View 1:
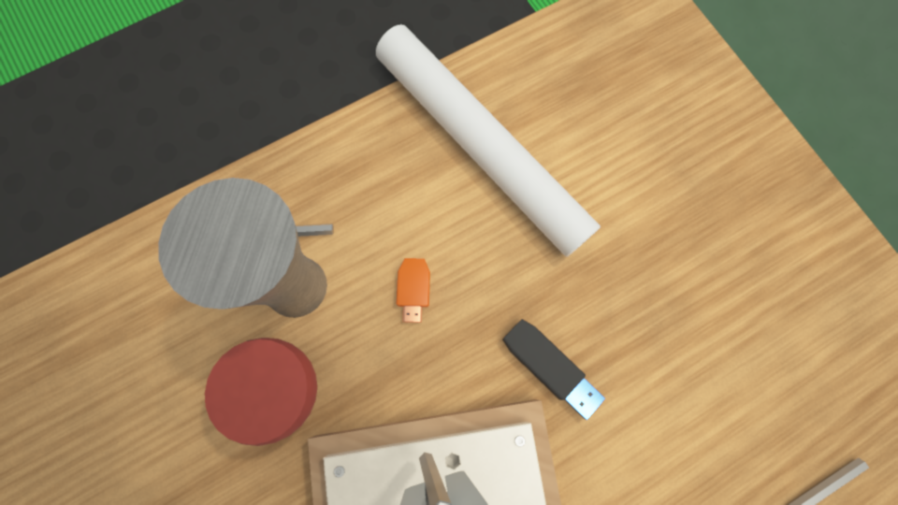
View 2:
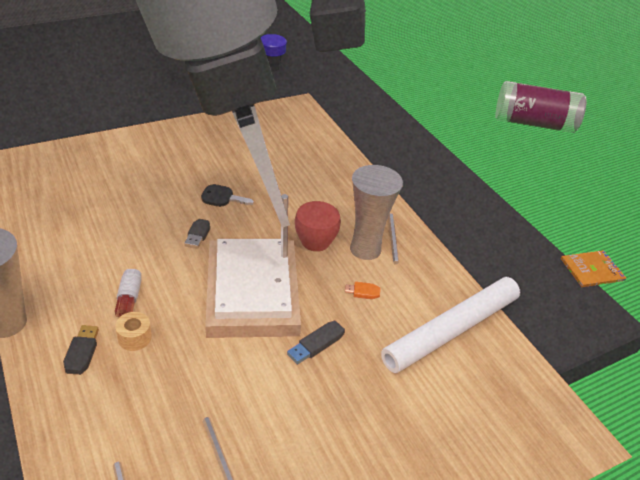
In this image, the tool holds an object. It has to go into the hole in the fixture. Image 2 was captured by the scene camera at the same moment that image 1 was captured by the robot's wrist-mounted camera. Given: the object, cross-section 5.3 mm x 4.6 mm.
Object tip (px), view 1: [426, 459]
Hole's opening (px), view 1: [452, 461]
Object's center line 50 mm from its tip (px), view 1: [438, 498]
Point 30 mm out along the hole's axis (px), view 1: [455, 476]
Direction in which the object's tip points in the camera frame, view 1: [-0.10, 0.21, 0.97]
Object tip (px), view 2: [284, 255]
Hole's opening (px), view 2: [278, 280]
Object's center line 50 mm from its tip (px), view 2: [284, 208]
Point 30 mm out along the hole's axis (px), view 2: [279, 251]
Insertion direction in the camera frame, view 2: [-0.08, 0.74, 0.66]
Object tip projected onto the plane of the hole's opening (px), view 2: [283, 271]
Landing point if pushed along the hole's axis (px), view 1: [427, 452]

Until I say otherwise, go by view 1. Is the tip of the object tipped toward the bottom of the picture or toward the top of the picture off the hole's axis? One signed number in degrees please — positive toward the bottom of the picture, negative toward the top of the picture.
-1.9

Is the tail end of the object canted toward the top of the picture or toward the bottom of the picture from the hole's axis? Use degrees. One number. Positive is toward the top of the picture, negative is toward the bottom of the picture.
-1.9

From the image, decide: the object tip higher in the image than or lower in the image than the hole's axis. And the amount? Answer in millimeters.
Higher, 3.0 mm

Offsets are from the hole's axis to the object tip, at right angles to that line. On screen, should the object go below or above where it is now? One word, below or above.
below

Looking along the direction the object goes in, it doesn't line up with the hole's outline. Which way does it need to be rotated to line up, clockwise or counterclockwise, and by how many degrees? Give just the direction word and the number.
clockwise 7.6

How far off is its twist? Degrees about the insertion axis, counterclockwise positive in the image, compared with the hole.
+7.6

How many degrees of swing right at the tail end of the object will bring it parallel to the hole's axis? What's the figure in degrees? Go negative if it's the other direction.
-4.5

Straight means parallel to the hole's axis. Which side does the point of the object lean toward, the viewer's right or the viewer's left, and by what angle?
The viewer's left, 4.5°

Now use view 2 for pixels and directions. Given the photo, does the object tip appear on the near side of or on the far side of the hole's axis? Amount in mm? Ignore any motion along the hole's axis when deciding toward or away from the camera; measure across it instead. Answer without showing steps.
Far side, 9.3 mm
